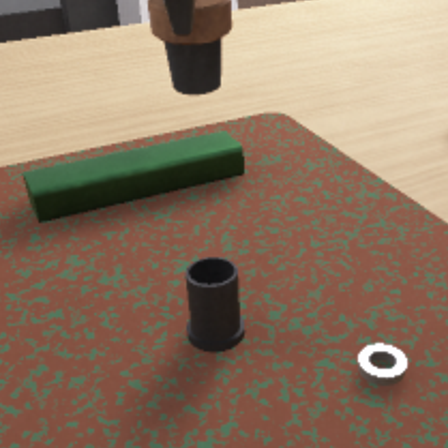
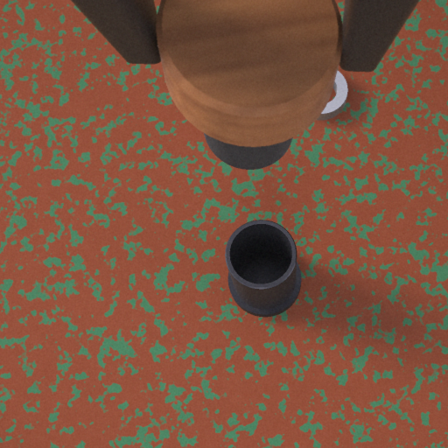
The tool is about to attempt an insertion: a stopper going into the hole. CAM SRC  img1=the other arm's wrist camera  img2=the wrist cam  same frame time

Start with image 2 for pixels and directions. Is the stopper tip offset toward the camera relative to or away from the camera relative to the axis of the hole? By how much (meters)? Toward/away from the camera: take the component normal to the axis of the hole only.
0.000 m

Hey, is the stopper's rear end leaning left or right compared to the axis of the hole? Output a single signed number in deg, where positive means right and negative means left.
4

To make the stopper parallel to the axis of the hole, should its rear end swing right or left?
Left
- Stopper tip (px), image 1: (197, 85)
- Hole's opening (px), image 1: (211, 271)
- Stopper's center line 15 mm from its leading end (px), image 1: (193, 45)
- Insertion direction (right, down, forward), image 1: [0.01, 0.82, 0.58]
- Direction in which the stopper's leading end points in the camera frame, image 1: [0.01, 0.77, 0.64]
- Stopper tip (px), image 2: (248, 127)
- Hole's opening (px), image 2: (261, 253)
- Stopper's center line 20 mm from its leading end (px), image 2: (250, 71)
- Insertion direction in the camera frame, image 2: [-0.02, 0.17, 0.99]
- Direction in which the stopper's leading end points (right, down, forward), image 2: [-0.10, 0.17, 0.98]
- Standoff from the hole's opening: 0.087 m
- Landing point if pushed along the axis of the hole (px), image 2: (265, 254)
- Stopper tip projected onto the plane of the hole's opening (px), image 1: (211, 272)

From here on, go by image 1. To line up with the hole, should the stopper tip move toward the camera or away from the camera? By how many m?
Away, 0.001 m

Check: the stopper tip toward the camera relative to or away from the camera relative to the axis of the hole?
Toward
